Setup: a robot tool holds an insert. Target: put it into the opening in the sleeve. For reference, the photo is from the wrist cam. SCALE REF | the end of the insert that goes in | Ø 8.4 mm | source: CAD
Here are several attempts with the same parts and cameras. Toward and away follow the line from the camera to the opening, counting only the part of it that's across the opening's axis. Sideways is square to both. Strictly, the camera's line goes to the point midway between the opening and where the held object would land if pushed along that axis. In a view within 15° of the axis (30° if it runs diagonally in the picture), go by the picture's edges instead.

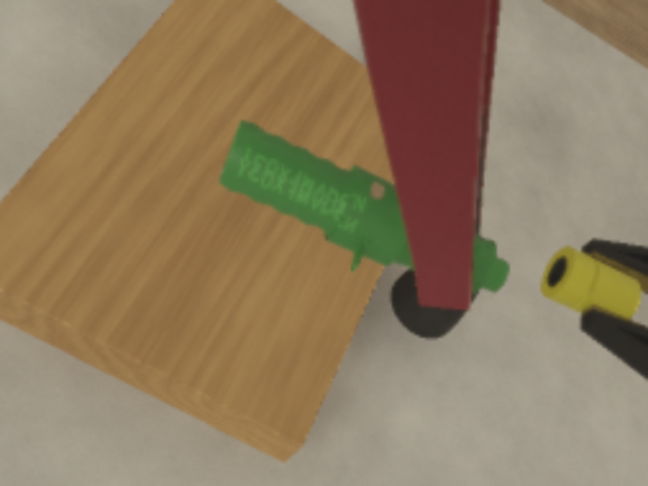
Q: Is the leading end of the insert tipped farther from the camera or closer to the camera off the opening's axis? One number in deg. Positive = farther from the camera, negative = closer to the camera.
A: 0
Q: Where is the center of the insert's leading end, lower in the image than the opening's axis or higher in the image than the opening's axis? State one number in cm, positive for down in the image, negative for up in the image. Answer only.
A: 0.73
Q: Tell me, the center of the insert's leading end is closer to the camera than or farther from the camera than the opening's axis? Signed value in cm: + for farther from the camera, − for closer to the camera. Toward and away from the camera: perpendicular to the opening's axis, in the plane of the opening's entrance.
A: -0.65
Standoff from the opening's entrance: 1.70 cm

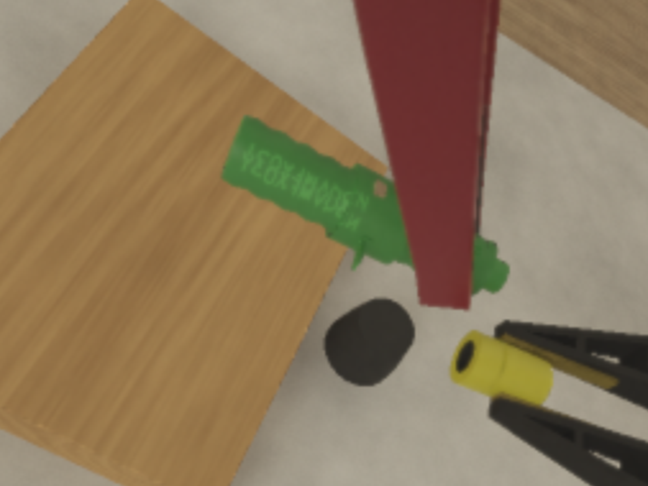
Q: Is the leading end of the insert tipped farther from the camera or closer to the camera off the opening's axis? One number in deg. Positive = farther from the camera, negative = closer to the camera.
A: -1
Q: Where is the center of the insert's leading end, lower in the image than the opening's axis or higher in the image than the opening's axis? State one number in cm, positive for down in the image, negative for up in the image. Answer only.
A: -2.14
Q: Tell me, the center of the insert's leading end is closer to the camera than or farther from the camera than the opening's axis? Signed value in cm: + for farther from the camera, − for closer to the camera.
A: -0.02
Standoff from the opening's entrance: 0.02 cm
